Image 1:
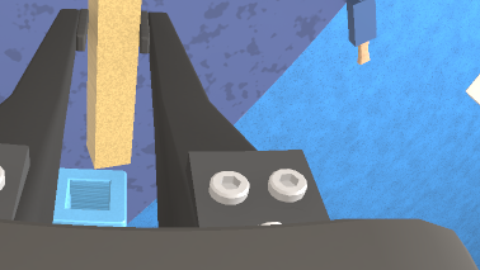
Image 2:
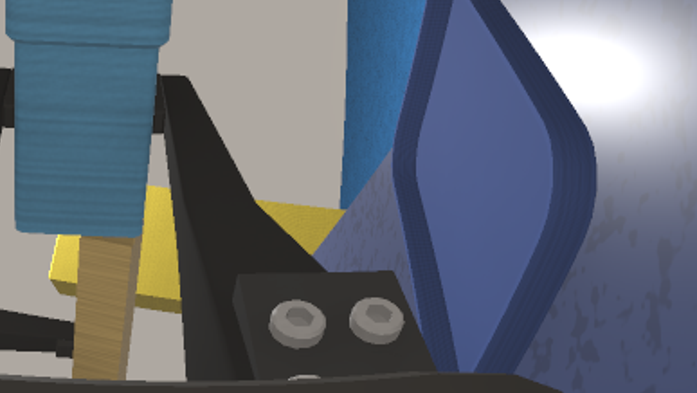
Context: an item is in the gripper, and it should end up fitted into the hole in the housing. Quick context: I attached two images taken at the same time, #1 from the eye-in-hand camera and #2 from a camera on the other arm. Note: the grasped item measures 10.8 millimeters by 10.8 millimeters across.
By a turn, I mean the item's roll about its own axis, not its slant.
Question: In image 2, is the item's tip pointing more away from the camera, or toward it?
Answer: toward
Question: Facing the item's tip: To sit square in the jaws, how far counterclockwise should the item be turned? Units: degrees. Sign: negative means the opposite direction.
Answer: 16
